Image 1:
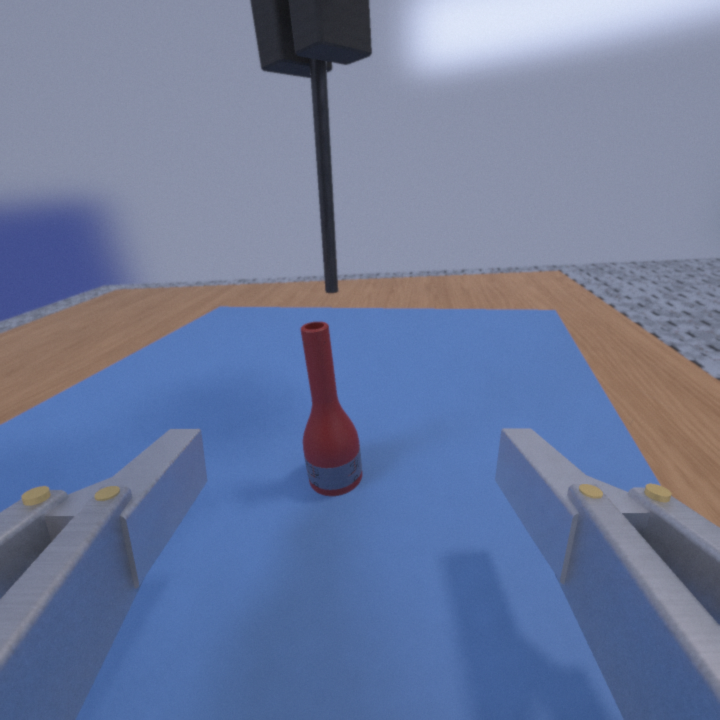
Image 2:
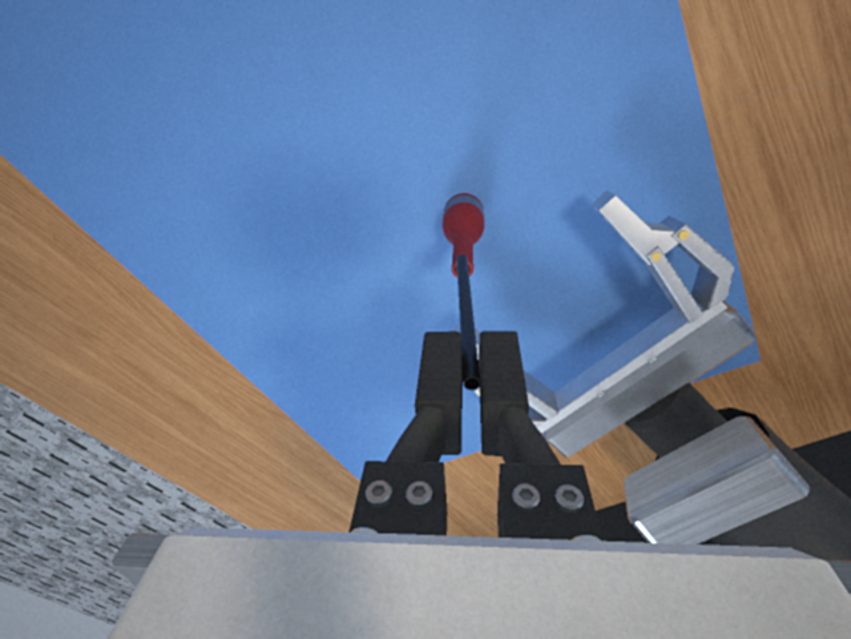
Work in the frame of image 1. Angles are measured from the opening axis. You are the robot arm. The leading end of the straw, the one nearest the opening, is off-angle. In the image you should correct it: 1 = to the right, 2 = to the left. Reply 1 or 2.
1
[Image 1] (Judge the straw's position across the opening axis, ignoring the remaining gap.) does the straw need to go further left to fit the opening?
yes
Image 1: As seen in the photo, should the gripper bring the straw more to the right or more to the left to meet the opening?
It should bring it more to the left.
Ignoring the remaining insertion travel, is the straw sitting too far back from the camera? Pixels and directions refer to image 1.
Yes.
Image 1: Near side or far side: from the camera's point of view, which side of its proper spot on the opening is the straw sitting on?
Far side
